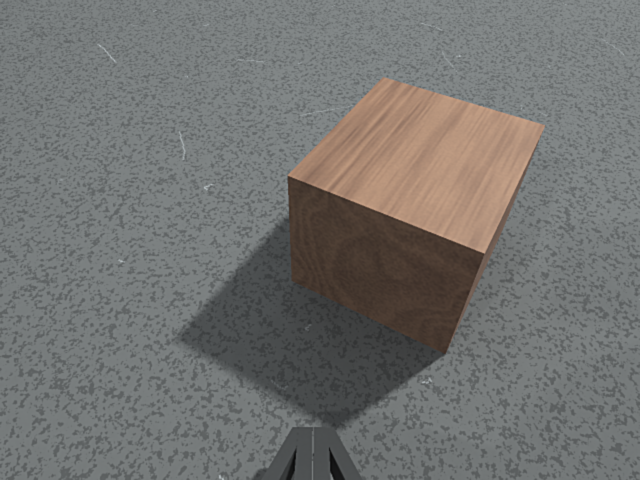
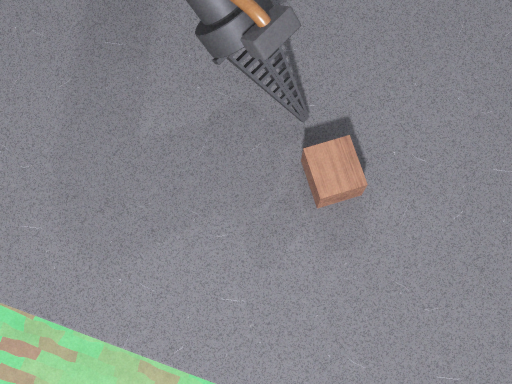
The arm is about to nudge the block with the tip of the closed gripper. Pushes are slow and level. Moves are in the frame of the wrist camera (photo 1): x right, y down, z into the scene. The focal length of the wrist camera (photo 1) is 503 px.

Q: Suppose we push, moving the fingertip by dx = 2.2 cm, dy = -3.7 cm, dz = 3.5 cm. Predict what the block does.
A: It slides along with almost no turn.

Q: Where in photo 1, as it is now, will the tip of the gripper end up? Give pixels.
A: [387, 270]

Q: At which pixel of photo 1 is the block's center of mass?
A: [412, 206]

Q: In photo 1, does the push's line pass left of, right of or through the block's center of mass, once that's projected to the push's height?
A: Through it

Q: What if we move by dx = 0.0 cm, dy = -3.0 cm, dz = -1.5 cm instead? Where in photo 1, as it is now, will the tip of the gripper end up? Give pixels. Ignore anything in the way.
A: [312, 320]

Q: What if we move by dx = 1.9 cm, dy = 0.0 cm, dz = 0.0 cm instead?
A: [393, 436]

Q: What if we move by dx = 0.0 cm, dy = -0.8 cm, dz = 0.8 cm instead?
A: [313, 391]

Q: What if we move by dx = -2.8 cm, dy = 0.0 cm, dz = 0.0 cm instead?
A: [195, 436]
